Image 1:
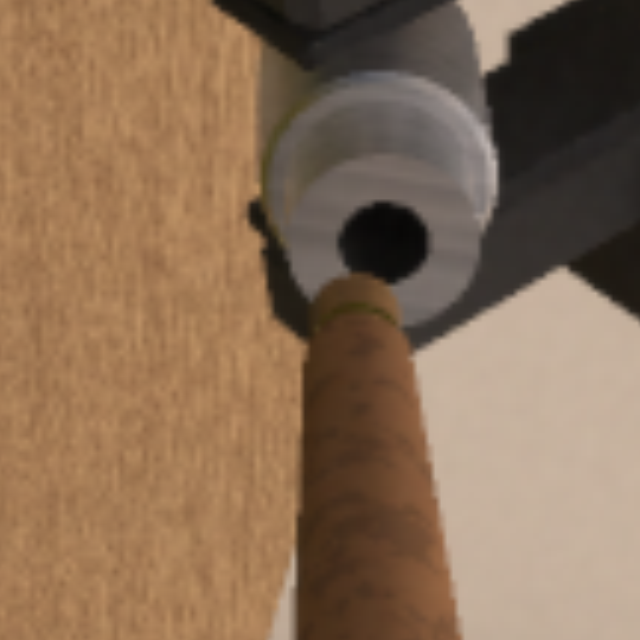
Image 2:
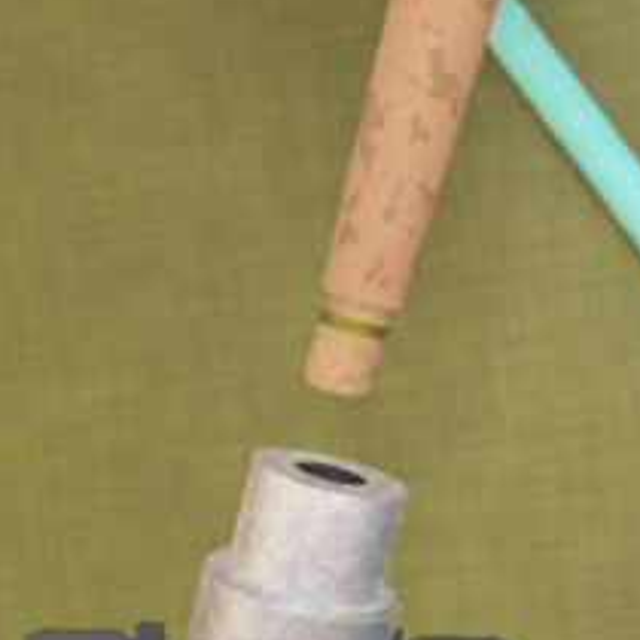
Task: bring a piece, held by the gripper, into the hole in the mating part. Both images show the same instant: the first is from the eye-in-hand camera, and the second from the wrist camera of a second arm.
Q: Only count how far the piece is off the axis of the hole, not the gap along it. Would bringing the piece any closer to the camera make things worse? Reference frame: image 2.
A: No
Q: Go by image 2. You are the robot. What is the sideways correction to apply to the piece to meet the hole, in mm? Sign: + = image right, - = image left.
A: +1.1 mm
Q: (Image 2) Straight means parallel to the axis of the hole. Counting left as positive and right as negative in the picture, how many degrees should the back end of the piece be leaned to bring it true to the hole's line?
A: 2°
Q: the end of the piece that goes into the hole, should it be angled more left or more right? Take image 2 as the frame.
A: right
